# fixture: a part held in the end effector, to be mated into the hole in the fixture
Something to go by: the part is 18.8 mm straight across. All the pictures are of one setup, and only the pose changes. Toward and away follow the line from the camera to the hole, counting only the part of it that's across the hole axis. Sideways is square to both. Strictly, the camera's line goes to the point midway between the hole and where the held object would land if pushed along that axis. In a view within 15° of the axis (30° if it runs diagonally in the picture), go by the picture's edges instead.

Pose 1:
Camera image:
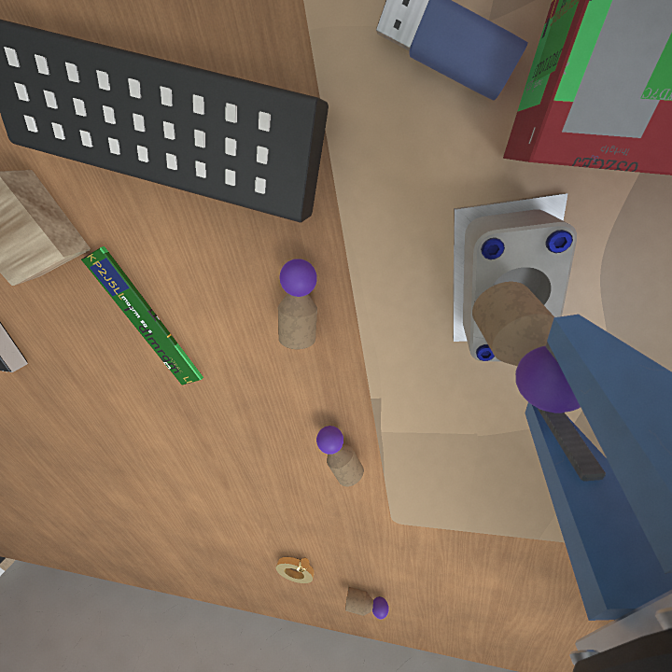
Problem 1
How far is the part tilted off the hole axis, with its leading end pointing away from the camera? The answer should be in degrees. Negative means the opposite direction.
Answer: -14
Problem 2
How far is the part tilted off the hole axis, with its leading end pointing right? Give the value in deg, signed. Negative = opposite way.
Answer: -4
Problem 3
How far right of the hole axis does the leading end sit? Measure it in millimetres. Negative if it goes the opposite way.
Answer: -7
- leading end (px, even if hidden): (500, 305)
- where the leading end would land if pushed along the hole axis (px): (496, 297)

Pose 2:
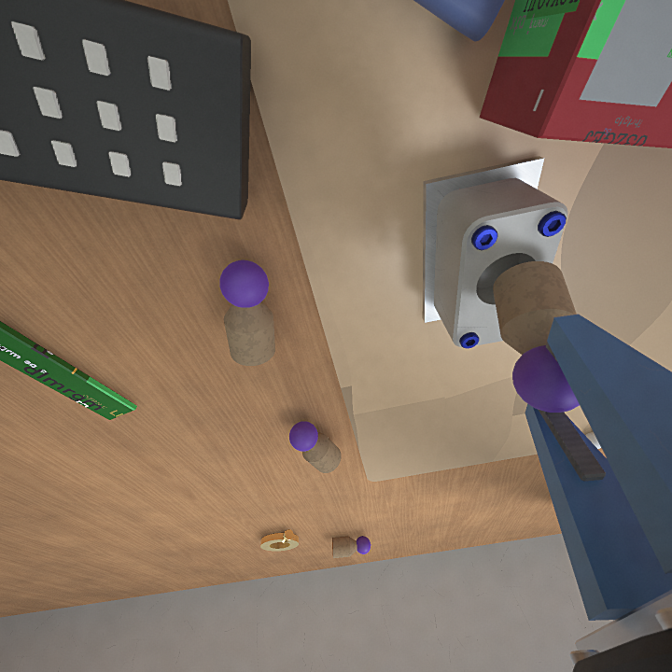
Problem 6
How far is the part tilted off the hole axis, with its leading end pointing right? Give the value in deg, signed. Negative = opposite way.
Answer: 19
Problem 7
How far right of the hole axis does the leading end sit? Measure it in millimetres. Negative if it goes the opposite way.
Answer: 3
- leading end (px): (526, 283)
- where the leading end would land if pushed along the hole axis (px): (520, 277)

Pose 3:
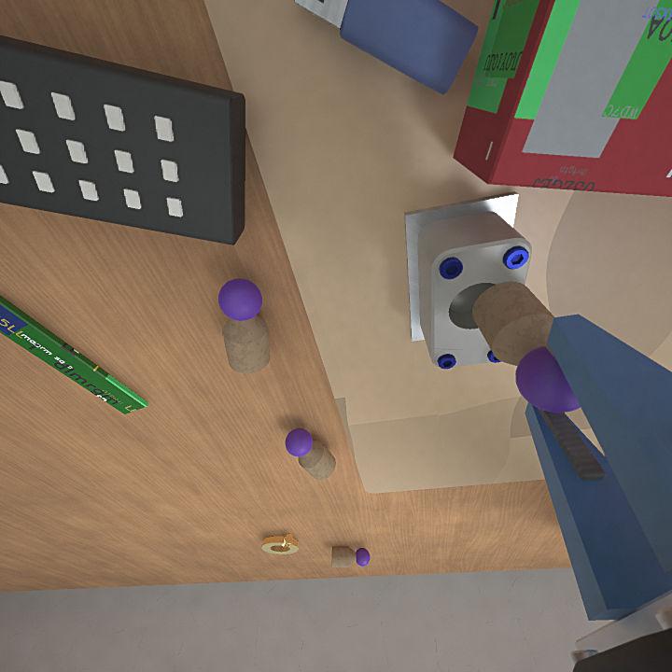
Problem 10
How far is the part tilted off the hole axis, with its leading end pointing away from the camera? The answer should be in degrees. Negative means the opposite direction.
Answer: 1
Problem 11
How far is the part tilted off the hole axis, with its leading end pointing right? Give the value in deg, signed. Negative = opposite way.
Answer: -1
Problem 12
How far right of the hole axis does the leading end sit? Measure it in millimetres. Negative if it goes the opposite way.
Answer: 6
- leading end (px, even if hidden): (500, 305)
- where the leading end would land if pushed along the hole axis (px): (500, 305)
